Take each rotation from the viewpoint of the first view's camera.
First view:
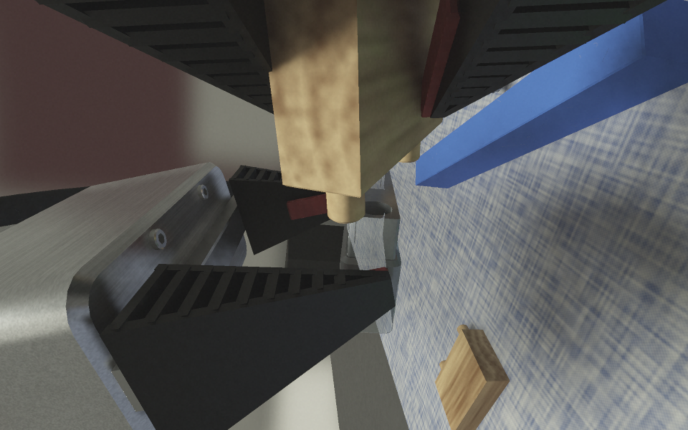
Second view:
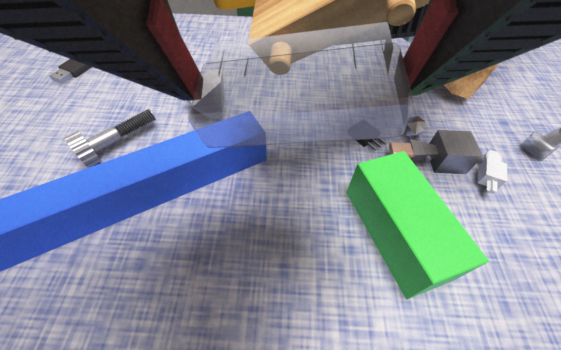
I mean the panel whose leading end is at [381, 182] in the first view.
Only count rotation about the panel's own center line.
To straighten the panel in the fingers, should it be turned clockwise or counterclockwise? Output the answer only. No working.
counterclockwise

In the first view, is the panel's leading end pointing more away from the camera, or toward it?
away
